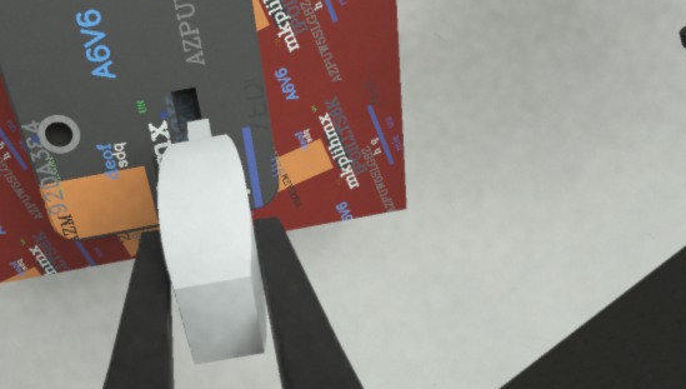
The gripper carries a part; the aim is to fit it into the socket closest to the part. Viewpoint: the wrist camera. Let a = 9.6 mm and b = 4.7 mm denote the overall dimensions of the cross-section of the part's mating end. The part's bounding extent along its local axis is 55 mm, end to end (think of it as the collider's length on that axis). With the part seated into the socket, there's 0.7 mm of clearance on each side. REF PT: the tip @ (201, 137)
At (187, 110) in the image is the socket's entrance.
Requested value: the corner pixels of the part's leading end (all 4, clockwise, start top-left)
(187, 122), (207, 118), (214, 152), (195, 156)
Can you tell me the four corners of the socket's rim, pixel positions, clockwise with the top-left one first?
(170, 91), (195, 86), (203, 128), (179, 132)
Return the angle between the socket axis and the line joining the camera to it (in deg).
23°
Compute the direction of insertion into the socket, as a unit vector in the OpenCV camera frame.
[-0.06, -0.45, 0.89]
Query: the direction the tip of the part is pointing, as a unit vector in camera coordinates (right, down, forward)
[-0.07, -0.55, 0.83]
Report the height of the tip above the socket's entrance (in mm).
15 mm
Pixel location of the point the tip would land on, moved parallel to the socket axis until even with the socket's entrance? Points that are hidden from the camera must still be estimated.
(198, 112)
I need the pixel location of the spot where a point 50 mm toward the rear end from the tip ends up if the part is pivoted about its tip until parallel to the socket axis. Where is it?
(217, 273)
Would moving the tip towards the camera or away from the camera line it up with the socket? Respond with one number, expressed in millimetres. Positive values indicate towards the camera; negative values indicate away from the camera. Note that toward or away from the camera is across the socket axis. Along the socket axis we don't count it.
1
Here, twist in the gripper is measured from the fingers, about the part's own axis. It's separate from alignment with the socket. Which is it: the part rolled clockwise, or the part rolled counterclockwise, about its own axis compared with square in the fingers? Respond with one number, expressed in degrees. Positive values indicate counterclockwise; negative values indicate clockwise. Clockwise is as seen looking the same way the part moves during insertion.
5
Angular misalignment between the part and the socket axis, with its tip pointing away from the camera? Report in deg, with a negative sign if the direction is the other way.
-6
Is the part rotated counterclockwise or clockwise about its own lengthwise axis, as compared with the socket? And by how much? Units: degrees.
0°
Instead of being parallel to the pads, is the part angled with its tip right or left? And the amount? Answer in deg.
0°
